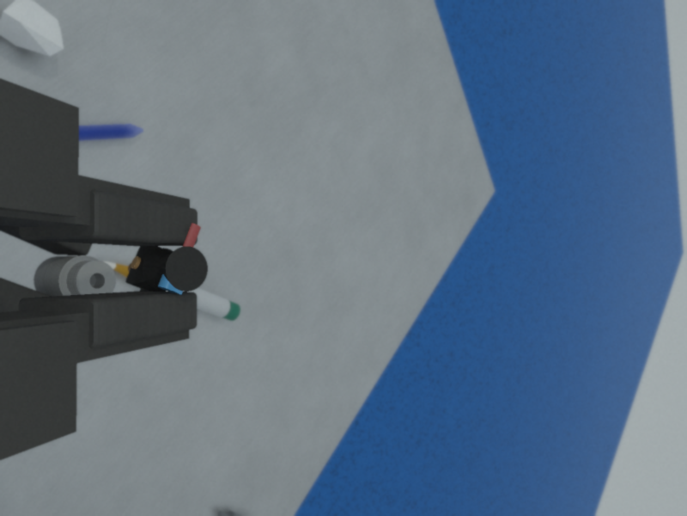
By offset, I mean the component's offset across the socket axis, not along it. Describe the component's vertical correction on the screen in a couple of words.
Move it down
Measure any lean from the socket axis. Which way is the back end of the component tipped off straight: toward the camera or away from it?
The back end is tipped toward the camera.
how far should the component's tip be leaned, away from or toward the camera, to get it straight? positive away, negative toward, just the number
-10°
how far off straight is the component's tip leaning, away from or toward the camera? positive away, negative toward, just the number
+10°
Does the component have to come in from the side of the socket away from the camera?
Yes
